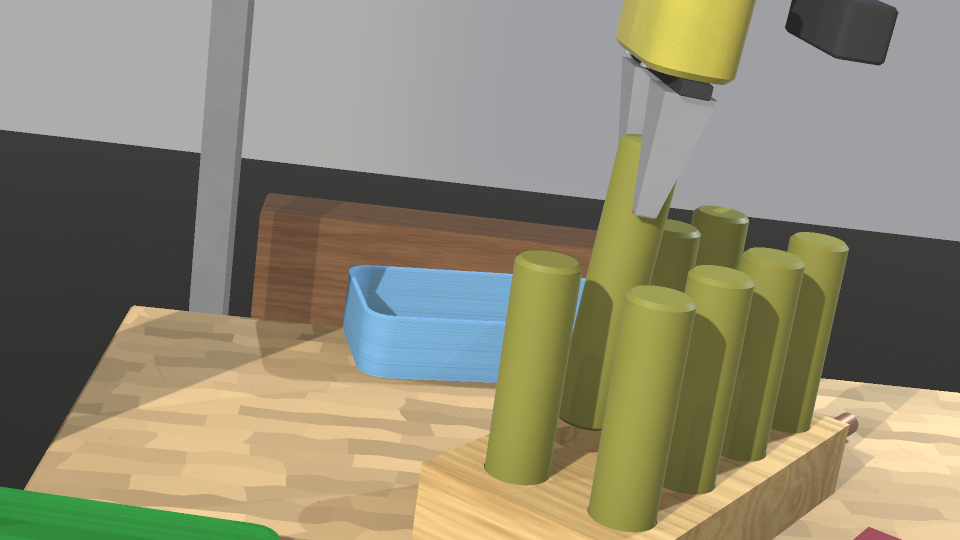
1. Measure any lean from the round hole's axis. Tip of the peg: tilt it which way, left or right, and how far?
4.4° to the right

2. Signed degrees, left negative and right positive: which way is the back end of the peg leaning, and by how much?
+4.4°

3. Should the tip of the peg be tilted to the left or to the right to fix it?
The tip should be tilted to the right.

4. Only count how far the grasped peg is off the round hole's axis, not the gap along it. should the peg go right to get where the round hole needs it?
yes

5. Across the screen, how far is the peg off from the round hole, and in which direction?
1 mm to the left

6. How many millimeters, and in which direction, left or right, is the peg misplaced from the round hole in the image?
1 mm, left
